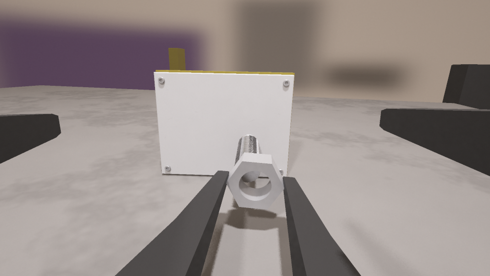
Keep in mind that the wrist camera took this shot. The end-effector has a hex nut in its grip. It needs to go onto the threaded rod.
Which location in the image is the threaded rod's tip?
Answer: (247, 170)
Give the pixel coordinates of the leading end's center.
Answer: (255, 174)
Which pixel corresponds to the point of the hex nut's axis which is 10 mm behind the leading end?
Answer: (255, 182)
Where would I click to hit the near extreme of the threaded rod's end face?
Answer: (247, 158)
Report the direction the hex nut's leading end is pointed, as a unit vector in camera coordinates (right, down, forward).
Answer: [0.08, -0.28, 0.96]
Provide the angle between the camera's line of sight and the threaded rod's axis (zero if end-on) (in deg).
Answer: 24
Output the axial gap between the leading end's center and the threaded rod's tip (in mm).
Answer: 4.5
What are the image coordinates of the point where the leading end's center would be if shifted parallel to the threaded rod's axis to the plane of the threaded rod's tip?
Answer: (255, 171)
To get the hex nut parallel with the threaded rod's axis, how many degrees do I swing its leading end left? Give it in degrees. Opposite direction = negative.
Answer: 3
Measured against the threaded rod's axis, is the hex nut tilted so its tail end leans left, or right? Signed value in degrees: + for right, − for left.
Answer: -3
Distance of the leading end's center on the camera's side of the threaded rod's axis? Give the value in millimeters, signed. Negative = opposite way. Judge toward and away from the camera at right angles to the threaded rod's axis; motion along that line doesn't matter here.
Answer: -0.5
